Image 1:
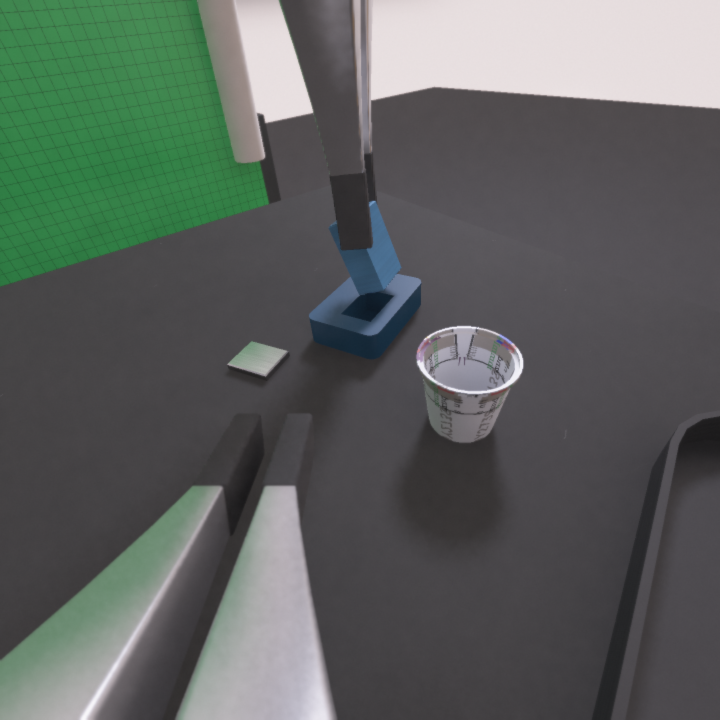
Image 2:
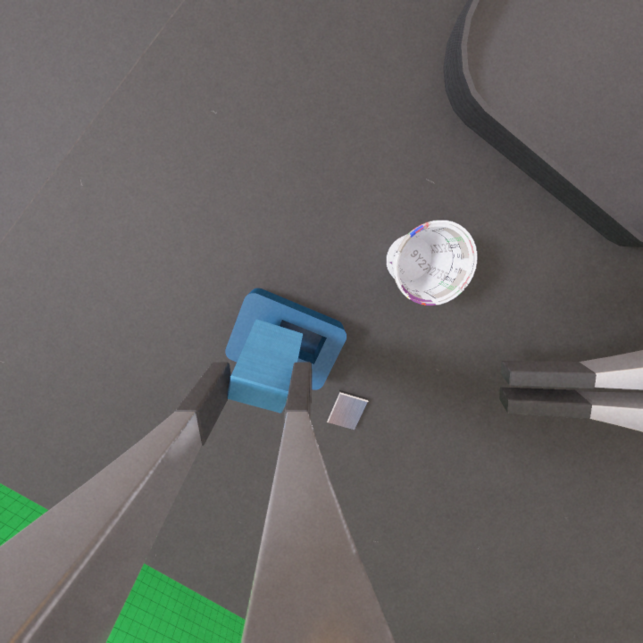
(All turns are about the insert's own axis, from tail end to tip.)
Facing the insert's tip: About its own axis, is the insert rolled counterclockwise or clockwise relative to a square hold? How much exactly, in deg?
counterclockwise, 19°
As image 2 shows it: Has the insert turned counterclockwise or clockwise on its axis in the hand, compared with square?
clockwise
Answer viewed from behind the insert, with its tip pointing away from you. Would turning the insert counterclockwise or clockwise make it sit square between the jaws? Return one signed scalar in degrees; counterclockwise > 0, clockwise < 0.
19
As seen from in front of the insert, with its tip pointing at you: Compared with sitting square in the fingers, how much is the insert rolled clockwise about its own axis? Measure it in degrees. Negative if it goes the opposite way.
-19
